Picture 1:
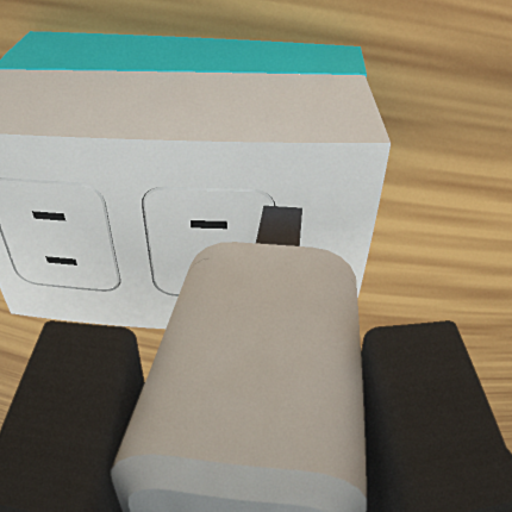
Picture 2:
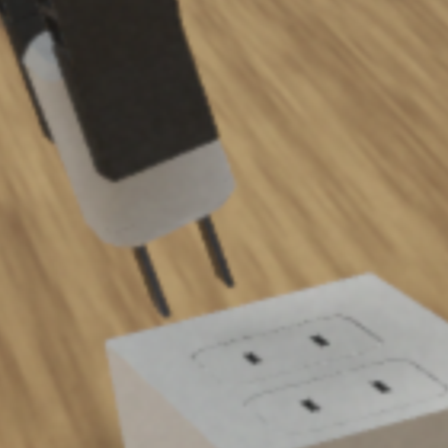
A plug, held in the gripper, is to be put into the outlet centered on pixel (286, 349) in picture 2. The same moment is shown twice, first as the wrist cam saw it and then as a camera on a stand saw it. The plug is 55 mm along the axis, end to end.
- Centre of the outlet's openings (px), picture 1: (209, 248)
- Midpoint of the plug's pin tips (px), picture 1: (281, 241)
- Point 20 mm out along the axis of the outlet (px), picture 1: (203, 331)
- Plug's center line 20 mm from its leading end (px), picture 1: (270, 320)
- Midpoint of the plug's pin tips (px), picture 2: (194, 297)
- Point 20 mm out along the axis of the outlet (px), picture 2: (267, 242)
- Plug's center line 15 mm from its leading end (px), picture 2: (168, 226)
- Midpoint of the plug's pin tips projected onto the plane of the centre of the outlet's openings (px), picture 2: (203, 347)
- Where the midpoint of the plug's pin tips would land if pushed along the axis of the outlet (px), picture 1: (279, 205)
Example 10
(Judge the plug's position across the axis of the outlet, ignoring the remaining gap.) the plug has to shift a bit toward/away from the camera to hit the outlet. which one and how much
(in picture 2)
toward, 9.5 mm
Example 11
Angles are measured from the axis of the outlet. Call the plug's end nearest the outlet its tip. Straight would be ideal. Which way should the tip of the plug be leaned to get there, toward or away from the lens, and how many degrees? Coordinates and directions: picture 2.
Toward the lens, 10°
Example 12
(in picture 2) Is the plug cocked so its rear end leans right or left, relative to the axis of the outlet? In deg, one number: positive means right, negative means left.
-9
